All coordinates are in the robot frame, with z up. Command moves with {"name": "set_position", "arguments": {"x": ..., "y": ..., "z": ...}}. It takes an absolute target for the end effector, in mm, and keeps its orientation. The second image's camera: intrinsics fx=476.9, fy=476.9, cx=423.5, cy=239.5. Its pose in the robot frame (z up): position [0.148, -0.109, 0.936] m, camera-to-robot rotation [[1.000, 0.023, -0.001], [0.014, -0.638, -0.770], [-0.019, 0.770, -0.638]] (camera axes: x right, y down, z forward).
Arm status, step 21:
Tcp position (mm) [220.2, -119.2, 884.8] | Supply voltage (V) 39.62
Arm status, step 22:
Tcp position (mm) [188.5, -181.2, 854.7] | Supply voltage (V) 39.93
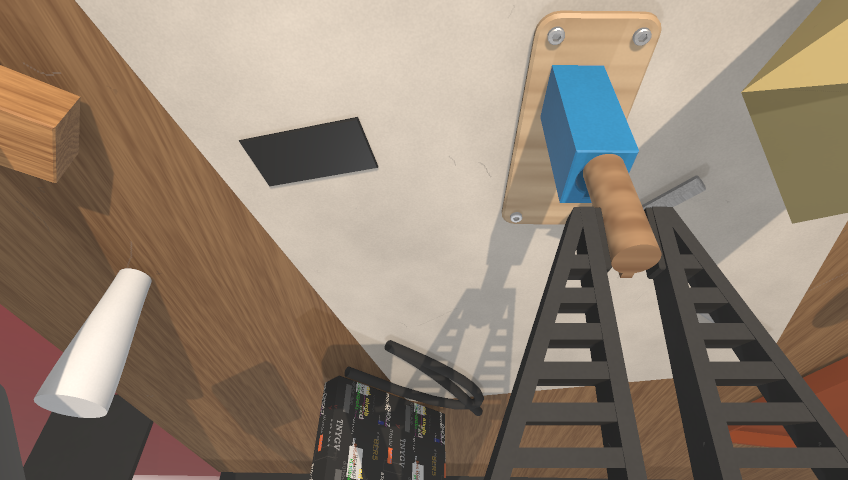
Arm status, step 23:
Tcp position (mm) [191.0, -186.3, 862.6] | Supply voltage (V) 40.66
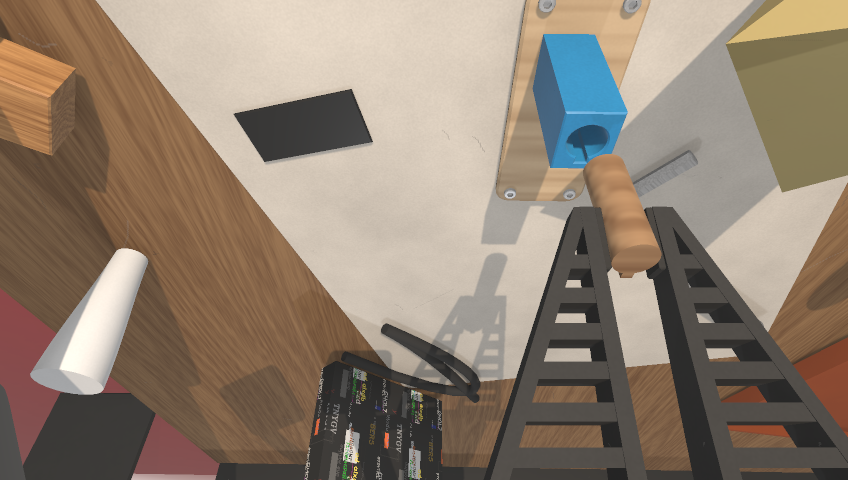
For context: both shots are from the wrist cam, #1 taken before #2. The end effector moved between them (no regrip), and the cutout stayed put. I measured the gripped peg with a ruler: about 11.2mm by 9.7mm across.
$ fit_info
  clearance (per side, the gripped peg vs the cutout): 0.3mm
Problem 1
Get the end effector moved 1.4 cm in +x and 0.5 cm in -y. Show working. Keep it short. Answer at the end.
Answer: Now at [191.0, -186.3, 862.6]
Move by [14.0, -5.0, 0.0]
x: 191.0 + 14.0 = 205.0
y: -186.3 - 5.0 = -191.3
z: 862.6 + 0.0 = 862.6
=> {"name": "set_position", "arguments": {"x": 205.0, "y": -191.3, "z": 862.6}}

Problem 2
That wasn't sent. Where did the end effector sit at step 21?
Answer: [220.2, -119.2, 884.8]

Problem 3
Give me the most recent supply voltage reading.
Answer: 40.66 V

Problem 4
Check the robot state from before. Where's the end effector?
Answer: [191.0, -186.3, 862.6]
